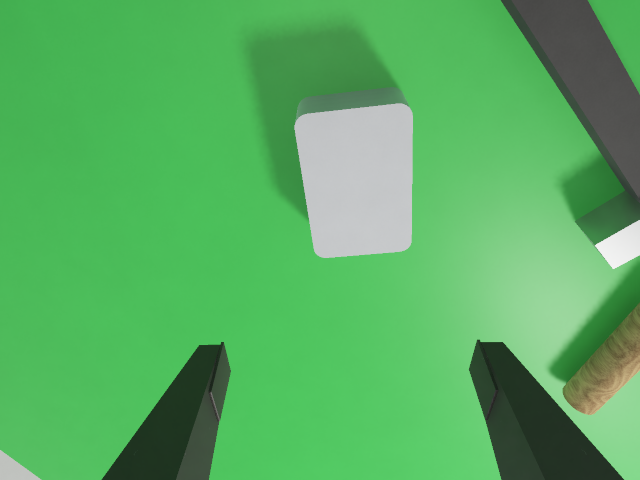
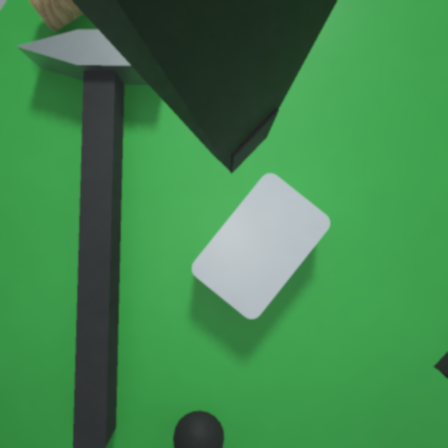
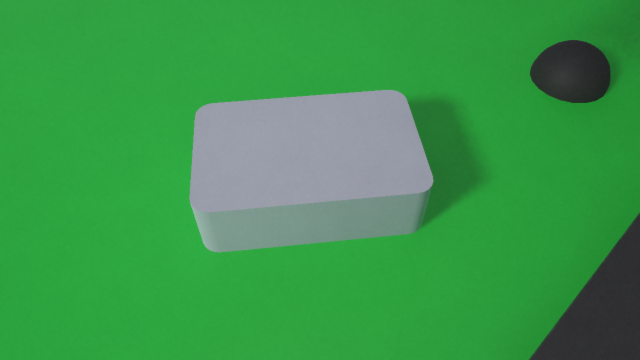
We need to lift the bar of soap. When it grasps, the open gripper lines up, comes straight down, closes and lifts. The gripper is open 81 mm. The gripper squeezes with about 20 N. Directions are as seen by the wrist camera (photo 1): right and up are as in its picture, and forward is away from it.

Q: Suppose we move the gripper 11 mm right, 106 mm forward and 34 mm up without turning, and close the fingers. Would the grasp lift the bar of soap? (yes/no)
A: no

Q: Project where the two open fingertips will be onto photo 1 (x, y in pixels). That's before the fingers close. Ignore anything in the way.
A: (286, 248) and (426, 246)

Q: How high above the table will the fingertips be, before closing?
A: 8 mm

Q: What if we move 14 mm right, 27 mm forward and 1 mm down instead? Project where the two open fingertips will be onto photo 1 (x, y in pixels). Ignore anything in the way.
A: (278, 340) and (484, 338)

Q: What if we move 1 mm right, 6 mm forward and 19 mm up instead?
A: (235, 297) and (470, 294)

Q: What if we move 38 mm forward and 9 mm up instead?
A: (247, 310) and (439, 308)

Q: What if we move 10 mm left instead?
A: (199, 356) and (443, 354)
